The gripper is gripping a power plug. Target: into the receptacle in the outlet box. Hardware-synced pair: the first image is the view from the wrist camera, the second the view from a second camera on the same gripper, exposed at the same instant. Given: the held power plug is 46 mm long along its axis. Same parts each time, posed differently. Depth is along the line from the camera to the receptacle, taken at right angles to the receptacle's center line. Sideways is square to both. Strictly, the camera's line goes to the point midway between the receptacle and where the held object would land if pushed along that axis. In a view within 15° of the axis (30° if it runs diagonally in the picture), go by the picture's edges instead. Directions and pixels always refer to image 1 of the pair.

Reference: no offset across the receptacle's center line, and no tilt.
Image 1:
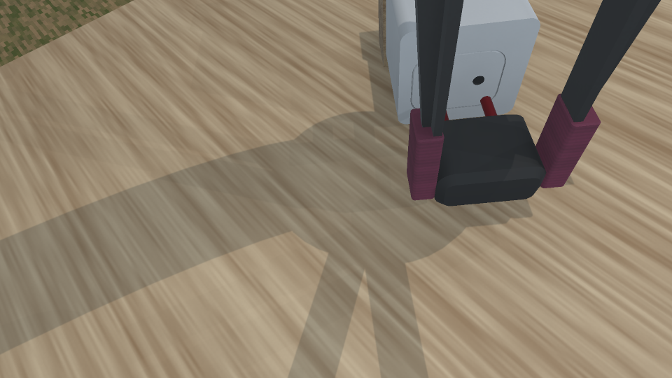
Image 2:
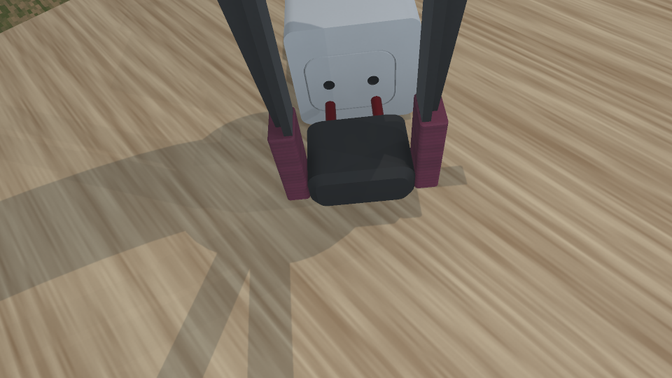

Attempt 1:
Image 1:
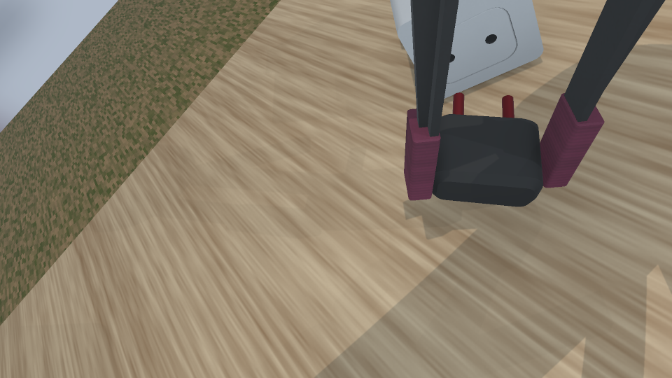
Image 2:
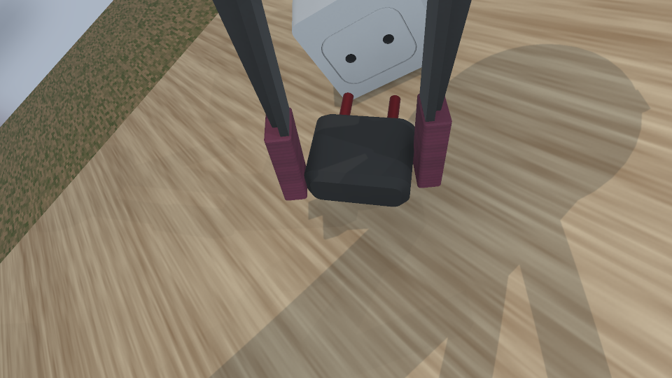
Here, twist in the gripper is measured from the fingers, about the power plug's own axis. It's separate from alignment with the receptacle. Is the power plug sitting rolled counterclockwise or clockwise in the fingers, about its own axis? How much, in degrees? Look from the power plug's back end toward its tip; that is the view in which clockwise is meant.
Counterclockwise, 1°
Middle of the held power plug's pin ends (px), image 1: (482,96)
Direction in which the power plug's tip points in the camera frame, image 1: [0.17, -0.86, 0.49]

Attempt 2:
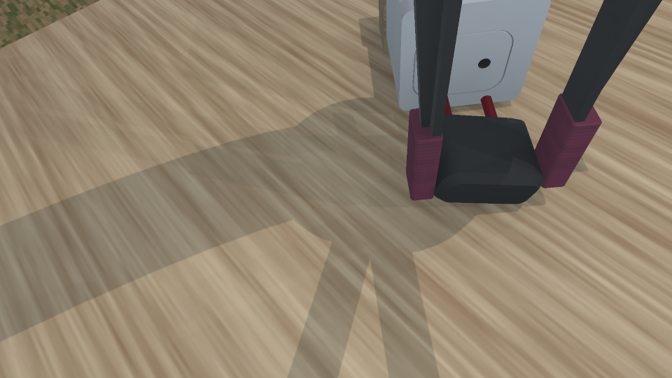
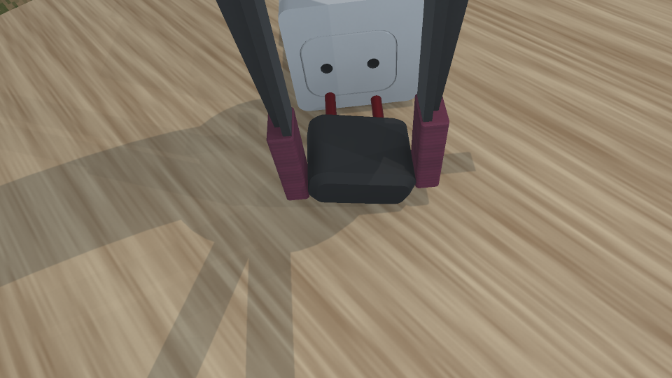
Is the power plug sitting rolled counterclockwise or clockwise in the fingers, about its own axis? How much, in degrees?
Clockwise, 14°
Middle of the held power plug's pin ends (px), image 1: (463,96)
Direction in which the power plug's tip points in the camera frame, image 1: [-0.05, -0.86, 0.51]

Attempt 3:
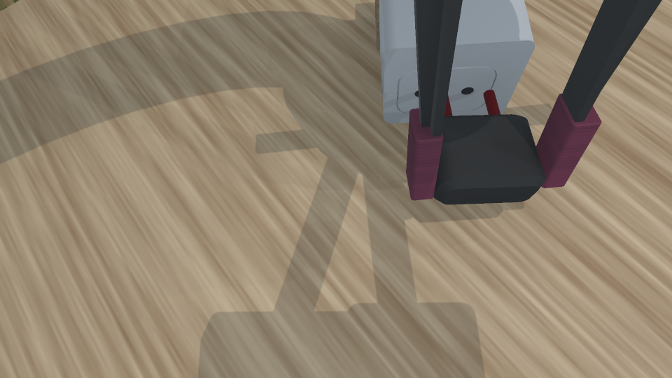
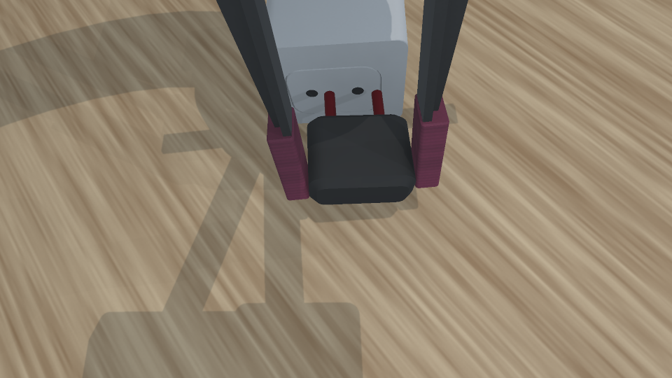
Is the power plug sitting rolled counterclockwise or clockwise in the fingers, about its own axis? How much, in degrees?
Clockwise, 7°
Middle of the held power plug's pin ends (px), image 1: (465,92)
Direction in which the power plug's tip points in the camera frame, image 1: [-0.05, -0.89, 0.45]

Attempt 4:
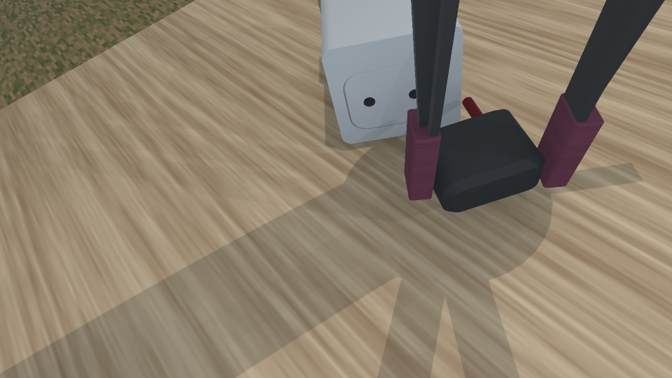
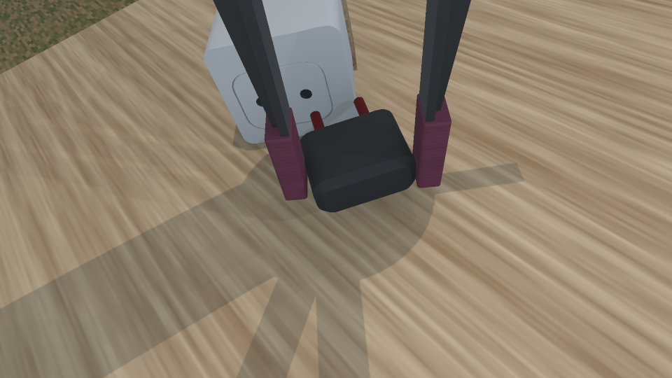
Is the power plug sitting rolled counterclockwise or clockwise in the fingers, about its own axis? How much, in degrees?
Counterclockwise, 5°
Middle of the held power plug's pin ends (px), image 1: (444,107)
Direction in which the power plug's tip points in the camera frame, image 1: [-0.24, -0.75, 0.61]

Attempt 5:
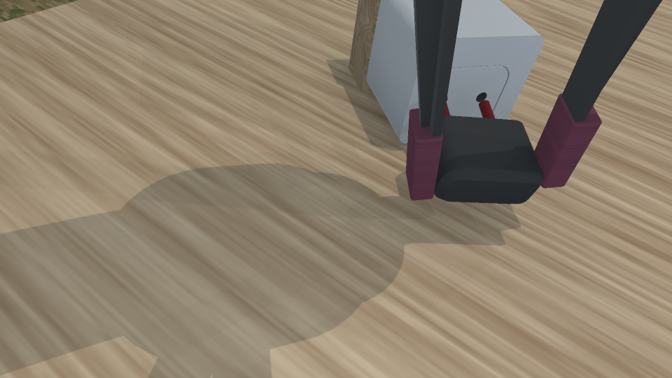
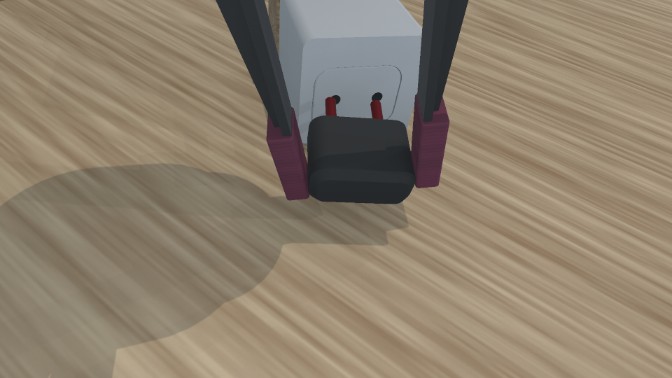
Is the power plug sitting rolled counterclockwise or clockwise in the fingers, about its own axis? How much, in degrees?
Clockwise, 14°
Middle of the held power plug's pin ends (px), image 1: (462,101)
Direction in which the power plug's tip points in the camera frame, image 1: [-0.05, -0.81, 0.58]
